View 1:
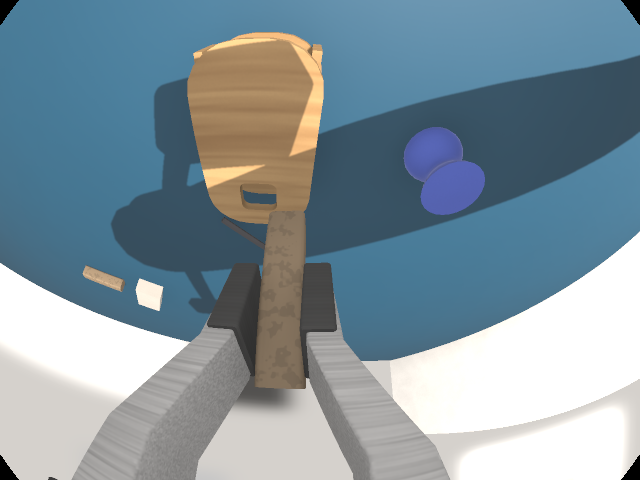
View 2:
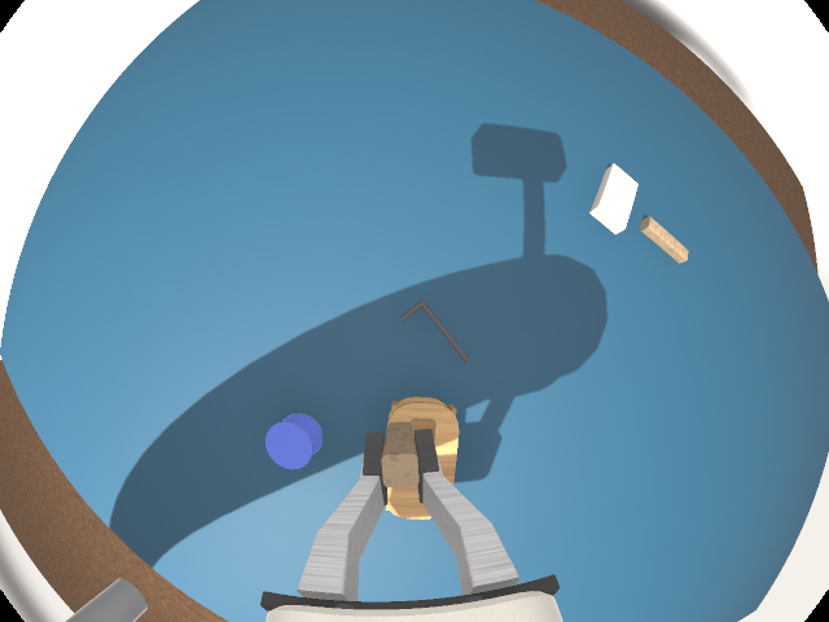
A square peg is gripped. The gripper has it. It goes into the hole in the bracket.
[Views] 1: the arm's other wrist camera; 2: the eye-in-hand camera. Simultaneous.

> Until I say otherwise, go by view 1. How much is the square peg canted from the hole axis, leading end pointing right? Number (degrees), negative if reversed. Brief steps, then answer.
Leading end at x=288, y=222
50 mm back along its center line: x=282, y=355
If it were straight, that would be at x=280, y=354
The difference has a component of 1.7 px right
At about 3.38 px/mm, that's 1.7 / 3.38 = 0.5 mm
Its tail end leans asin(0.5 / 50) = 1° that way, so its leading end points left
Final answer: -1
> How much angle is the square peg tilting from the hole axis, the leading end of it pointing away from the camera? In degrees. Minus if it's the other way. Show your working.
Leading end at x=288, y=222
50 mm back along its center line: x=282, y=355
If it were straight, that would be at x=280, y=354
The difference has a component of 0.7 px farther from the camera
At about 0.58 px/mm, that's 0.7 / 0.58 = 1.2 mm
Its tail end leans asin(1.2 / 50) = 1° that way, so its leading end points closer to the camera
Final answer: -1
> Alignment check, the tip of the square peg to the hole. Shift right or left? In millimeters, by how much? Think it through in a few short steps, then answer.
Leading end at x=288, y=222, hole at x=258, y=197
Gap along the axis ≈ 12.2 mm
Pushed straight in, it lands at x=290, y=200
Its miss has a component of 31.6 px right
Scale that way ≈ 2.34 px/mm
Offset = 31.6 / 2.34 = 13.5 mm
Final answer: 13.5 mm left
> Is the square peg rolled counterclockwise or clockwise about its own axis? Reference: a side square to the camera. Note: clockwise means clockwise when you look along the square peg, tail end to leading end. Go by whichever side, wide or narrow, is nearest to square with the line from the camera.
counterclockwise
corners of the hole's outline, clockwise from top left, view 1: x=238, y=182, x=276, y=184, x=276, y=210, x=243, y=209
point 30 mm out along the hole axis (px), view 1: x=246, y=257
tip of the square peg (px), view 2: x=400, y=433
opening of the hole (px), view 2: x=422, y=430
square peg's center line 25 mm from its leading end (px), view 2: x=400, y=445
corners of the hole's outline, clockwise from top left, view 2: x=410, y=417, x=436, y=419, x=434, y=443, x=408, y=442
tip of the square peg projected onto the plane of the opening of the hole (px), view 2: x=400, y=428
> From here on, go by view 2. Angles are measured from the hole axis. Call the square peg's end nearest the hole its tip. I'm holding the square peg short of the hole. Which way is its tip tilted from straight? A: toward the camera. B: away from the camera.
B
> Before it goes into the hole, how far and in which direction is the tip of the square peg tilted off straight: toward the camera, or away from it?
2° away from the camera
